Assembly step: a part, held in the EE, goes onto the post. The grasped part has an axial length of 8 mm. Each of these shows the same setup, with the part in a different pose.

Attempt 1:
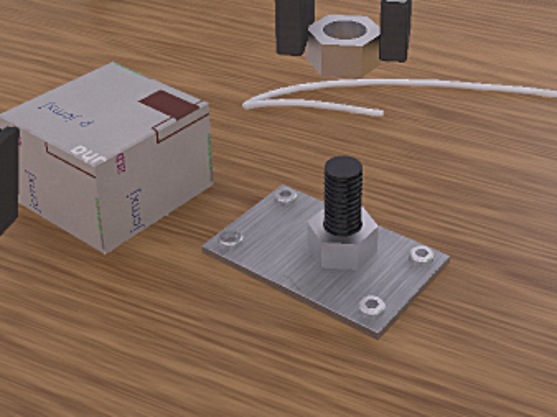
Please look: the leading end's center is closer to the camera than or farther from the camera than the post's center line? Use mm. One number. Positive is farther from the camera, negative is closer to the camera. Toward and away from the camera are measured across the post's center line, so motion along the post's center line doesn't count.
0.0
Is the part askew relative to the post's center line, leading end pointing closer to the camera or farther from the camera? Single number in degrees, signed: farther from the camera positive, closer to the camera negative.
0.0

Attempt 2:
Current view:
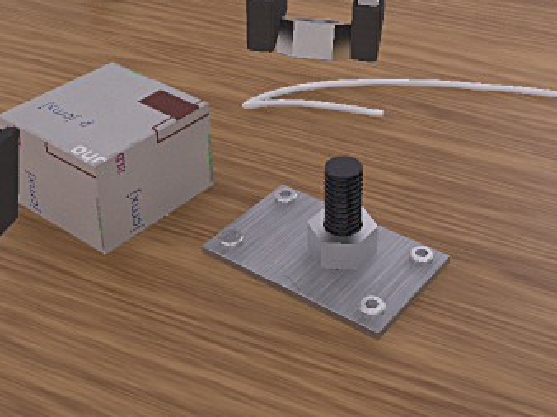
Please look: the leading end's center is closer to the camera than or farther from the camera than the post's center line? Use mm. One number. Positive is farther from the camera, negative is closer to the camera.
1.4
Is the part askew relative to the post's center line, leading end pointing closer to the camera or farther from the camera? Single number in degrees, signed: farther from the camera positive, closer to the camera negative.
-21.0

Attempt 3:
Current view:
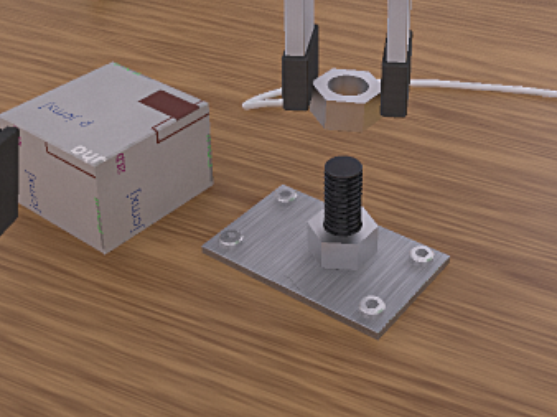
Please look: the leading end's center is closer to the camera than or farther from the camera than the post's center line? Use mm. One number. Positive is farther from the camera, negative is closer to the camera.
5.3
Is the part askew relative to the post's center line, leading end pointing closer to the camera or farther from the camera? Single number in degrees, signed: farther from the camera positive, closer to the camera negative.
0.4

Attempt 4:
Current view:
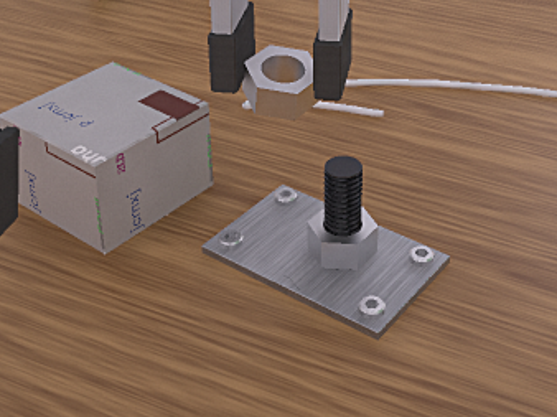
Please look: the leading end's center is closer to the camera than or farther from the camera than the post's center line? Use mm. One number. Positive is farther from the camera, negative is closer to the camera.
-2.9
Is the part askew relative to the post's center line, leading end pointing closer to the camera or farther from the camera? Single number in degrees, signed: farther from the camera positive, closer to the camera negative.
11.3

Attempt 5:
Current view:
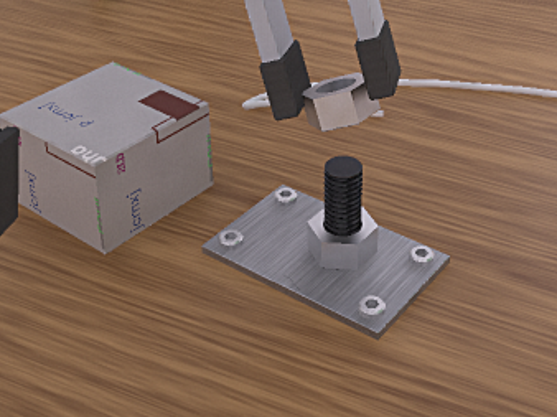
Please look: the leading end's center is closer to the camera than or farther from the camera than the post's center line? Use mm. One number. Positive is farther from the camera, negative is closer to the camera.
1.7
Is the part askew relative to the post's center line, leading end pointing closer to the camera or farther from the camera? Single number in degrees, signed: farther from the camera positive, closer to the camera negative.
-14.0

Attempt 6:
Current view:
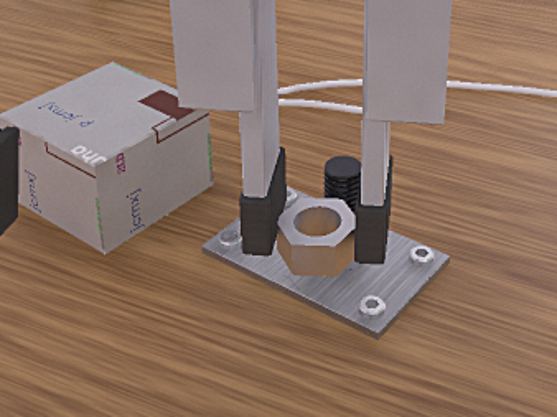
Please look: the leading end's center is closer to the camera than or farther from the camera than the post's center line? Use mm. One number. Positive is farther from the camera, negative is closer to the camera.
-34.4
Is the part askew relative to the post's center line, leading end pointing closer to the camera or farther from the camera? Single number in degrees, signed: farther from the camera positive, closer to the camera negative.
1.0
